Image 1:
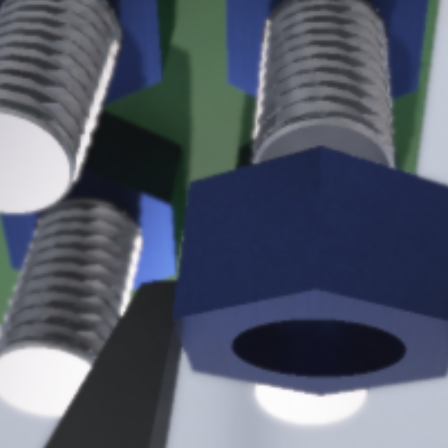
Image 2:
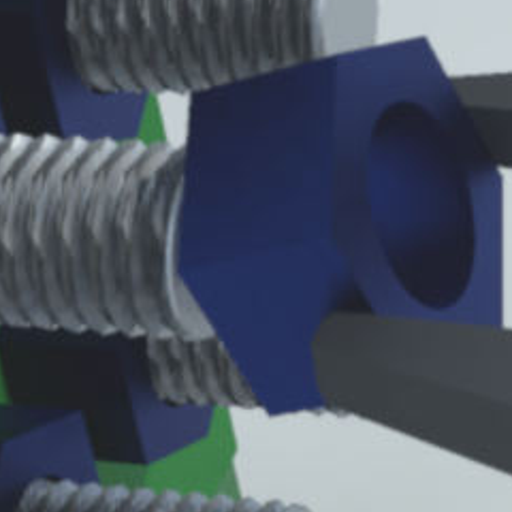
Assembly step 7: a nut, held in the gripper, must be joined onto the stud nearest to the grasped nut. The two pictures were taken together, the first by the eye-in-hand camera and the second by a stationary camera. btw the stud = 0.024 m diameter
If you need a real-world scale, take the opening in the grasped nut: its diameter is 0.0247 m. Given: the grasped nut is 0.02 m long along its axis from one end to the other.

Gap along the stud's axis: 8 mm
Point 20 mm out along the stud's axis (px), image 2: (373, 252)

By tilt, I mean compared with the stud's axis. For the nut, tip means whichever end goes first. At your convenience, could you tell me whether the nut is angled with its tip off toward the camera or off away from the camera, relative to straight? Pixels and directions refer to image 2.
Away
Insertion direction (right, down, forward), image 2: [-0.96, -0.02, 0.26]
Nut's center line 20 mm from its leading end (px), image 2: (420, 205)
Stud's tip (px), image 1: (323, 175)
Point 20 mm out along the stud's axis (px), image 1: (322, 274)
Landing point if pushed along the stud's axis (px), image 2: (215, 234)
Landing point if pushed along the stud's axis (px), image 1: (322, 181)
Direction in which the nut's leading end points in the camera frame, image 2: [-0.88, 0.25, 0.40]
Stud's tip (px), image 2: (216, 242)
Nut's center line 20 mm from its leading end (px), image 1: (318, 347)

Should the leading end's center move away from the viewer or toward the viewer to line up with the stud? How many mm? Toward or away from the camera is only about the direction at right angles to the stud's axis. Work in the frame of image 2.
Away, 1 mm
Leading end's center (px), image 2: (276, 238)
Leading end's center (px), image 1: (322, 216)

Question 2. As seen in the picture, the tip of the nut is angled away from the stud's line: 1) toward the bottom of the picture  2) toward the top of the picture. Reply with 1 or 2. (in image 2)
1

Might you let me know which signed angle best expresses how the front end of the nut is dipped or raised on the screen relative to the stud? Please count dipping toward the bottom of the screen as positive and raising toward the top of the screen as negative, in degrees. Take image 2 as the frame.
+14°

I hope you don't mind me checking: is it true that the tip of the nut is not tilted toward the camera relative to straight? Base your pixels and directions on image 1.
No

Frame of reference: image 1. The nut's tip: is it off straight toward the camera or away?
Toward, by 18°.
